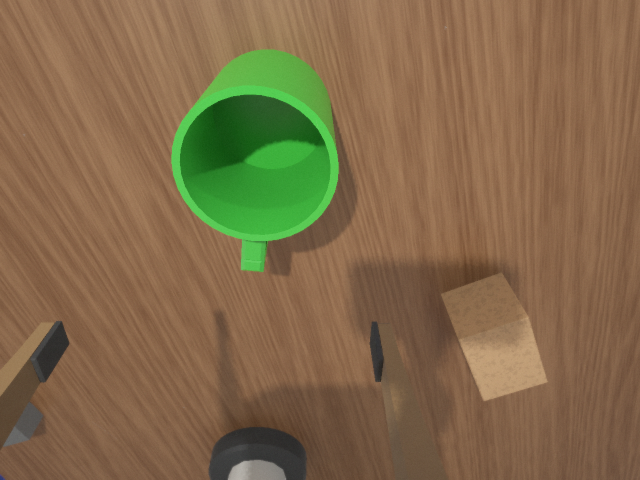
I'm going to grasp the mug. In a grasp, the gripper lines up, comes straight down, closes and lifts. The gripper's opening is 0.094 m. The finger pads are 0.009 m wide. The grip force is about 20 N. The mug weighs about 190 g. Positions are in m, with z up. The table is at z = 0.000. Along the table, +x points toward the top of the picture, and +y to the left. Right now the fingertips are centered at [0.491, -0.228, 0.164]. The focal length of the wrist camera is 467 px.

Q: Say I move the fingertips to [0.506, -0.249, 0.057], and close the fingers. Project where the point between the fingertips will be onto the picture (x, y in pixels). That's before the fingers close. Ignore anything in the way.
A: [295, 160]

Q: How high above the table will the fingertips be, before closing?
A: 0.057 m

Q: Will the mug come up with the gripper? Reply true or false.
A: false
